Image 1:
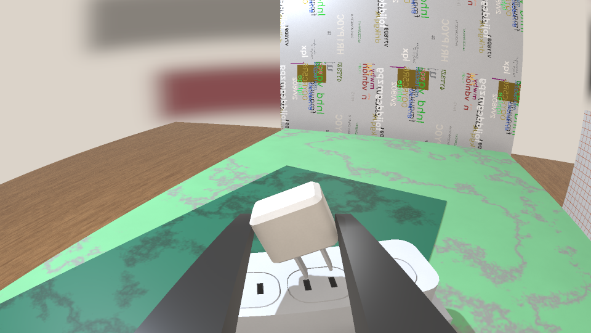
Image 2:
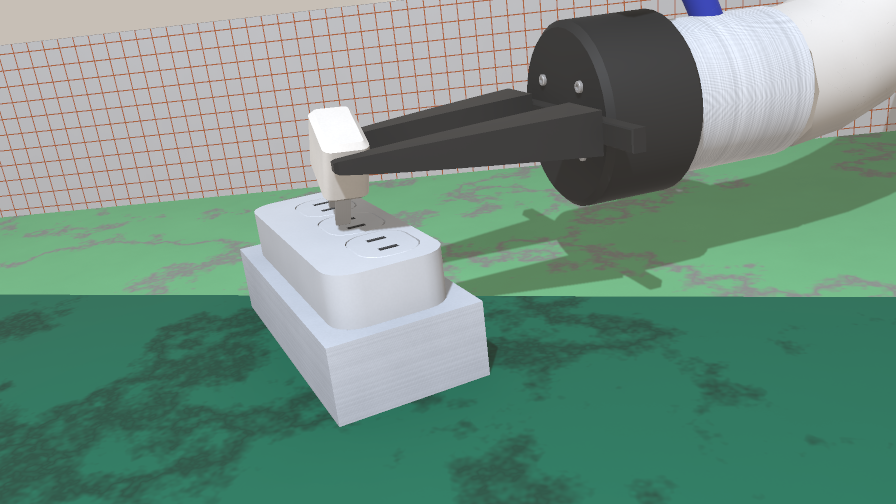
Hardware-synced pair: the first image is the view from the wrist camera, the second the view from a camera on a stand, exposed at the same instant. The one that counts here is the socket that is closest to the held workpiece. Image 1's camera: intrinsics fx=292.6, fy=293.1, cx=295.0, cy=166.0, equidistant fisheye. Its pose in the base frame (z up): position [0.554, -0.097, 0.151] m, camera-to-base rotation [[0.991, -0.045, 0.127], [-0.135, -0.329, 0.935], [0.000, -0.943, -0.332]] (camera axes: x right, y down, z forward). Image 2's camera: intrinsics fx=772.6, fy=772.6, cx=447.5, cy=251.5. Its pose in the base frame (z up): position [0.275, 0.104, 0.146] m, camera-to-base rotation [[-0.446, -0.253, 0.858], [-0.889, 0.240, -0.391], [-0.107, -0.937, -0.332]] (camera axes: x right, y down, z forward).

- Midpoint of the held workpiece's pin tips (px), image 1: [318, 270]
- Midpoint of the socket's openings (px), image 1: [320, 283]
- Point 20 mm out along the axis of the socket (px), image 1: [322, 250]
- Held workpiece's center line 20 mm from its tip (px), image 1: [303, 241]
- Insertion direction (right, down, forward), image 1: [0.00, 0.94, 0.33]
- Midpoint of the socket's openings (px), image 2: [351, 223]
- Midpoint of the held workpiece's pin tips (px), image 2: [339, 215]
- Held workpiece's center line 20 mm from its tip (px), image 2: [338, 176]
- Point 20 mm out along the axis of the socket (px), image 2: [344, 177]
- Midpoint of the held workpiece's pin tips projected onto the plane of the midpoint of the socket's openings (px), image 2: [341, 225]
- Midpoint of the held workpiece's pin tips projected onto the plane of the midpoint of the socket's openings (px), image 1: [318, 277]
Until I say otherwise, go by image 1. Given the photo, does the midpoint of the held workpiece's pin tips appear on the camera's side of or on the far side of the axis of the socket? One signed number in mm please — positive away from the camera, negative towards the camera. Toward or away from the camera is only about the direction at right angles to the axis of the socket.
4.4
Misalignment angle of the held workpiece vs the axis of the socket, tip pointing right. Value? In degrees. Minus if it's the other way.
22
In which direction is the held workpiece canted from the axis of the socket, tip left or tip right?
Right
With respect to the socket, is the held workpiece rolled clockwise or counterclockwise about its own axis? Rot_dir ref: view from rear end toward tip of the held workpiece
Clockwise
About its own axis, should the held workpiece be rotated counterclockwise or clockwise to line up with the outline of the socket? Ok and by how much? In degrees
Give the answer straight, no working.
8° counterclockwise
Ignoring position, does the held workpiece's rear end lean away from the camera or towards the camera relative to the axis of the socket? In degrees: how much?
6° towards
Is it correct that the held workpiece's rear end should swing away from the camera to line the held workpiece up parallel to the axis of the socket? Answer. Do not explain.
Yes
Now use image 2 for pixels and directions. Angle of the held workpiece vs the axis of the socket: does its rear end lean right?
Yes
